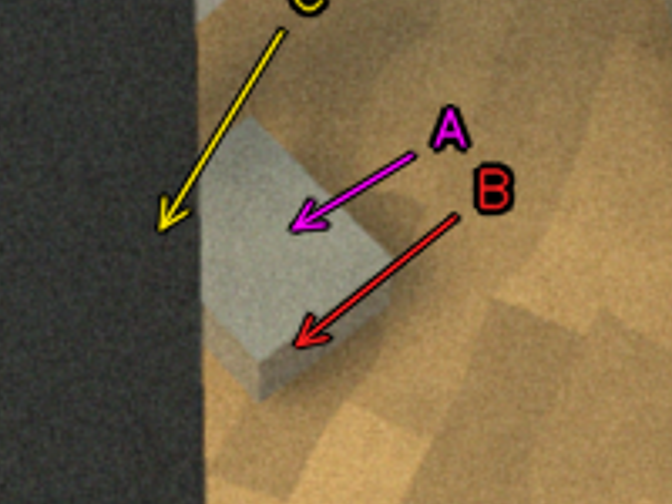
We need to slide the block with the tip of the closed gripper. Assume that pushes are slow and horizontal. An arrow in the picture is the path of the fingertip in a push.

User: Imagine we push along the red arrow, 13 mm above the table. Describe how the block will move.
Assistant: It slides, and turns clockwise by about 45° (seen from above).
